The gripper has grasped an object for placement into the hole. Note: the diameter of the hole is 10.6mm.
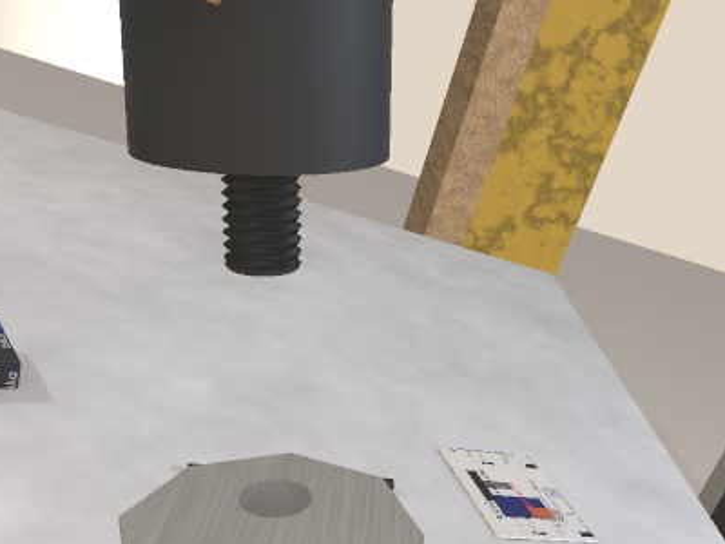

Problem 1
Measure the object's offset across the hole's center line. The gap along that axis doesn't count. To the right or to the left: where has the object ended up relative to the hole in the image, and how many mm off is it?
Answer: To the left, 1 mm
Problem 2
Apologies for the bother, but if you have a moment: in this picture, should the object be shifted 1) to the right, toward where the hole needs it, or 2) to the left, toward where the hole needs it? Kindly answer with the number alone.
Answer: 1
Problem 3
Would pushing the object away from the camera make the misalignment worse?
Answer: Yes
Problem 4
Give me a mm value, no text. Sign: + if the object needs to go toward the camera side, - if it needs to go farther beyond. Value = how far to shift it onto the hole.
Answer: 2
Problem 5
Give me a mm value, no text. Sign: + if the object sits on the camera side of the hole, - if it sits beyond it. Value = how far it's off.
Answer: -2
